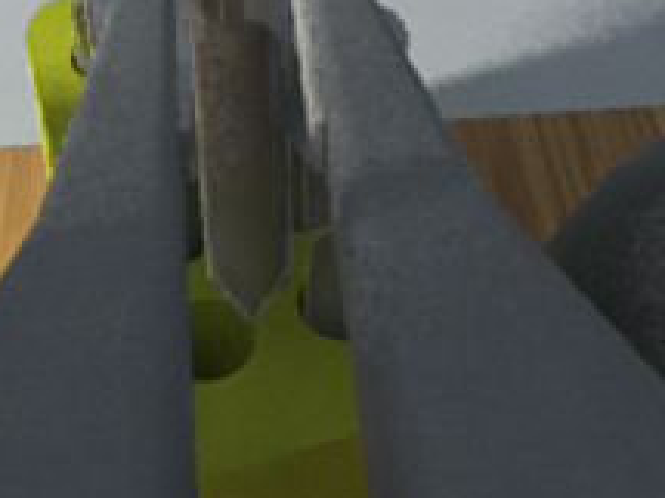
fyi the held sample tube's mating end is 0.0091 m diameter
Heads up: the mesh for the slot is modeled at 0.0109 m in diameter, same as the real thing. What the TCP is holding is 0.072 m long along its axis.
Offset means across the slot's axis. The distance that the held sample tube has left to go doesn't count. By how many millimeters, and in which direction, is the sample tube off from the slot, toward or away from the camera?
1.5 mm away from the camera

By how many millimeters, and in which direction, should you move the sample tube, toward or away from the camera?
1.5 mm toward the camera

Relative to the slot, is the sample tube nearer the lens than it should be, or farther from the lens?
Farther

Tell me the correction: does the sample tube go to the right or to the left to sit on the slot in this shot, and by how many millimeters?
To the left, 5.2 millimeters

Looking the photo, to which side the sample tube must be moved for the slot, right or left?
Left

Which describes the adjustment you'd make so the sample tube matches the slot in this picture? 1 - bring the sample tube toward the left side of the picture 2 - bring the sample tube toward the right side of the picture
1
